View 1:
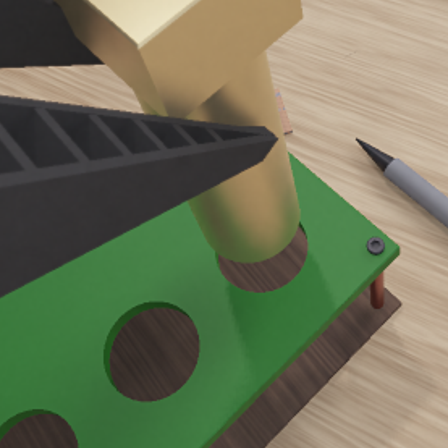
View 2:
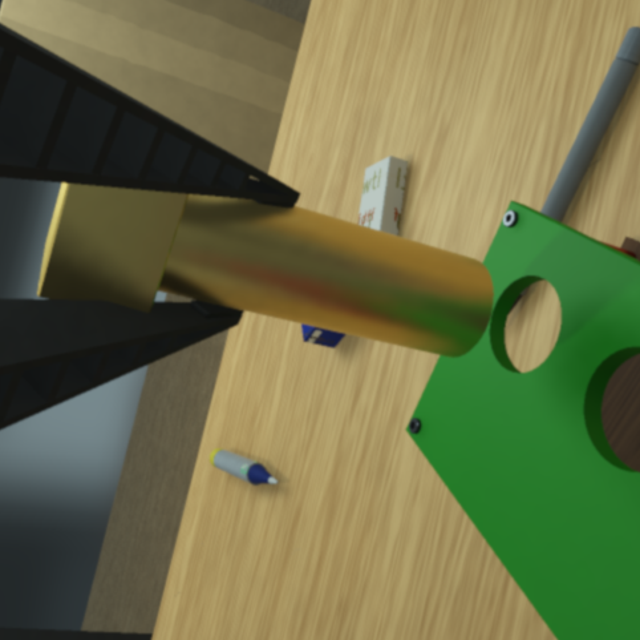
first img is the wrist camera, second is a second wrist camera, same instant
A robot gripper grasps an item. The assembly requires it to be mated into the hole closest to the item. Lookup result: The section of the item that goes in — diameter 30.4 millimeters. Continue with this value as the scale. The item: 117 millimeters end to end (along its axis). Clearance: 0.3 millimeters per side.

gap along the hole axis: 24.6 mm
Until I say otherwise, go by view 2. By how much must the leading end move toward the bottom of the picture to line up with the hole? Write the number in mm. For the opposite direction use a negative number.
-0.1
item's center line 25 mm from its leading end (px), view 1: (236, 177)
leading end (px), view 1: (250, 215)
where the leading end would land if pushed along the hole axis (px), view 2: (522, 323)
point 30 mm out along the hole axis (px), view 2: (444, 303)
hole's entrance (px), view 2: (523, 323)
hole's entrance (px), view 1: (260, 246)
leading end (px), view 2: (459, 307)
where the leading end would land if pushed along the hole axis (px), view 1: (260, 246)
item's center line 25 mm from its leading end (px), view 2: (388, 288)
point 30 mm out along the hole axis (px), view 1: (247, 208)
